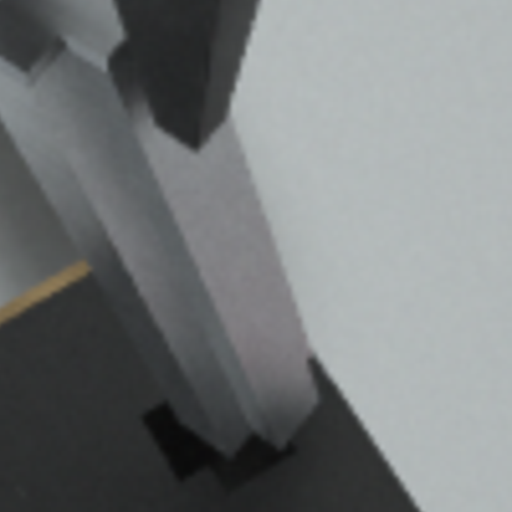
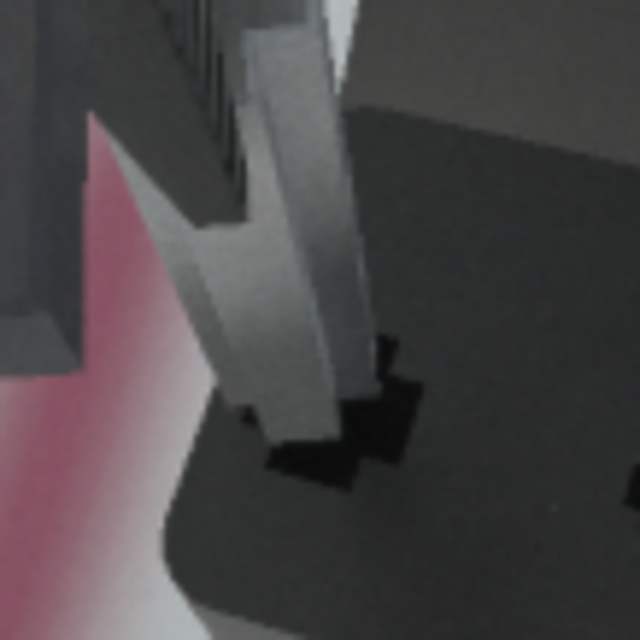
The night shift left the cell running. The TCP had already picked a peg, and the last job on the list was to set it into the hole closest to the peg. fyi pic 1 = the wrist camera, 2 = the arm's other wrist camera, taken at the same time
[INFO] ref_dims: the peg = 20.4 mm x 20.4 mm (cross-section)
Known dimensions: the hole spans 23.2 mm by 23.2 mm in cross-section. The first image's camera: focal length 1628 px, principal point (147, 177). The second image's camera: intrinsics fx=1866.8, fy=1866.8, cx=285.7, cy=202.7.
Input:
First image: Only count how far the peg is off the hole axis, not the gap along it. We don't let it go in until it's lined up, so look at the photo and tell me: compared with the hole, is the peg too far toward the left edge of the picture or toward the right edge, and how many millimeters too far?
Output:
Toward the right edge, 4.4 mm
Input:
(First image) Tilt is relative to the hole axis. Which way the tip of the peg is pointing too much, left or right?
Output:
It points too much to the right.
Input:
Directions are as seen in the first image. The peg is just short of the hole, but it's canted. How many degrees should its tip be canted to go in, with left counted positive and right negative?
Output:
+4.7°
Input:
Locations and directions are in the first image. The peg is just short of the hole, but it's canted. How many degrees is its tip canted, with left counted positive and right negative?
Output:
-4.7°
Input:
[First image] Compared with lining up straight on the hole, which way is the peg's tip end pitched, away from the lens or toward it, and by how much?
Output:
Toward the lens, 2.7°
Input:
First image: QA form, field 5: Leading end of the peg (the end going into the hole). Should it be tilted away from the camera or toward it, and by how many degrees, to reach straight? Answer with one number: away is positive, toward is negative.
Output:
2.7°
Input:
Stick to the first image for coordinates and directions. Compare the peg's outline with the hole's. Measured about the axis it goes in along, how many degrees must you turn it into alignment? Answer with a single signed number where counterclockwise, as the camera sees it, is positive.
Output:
-20.9 degrees
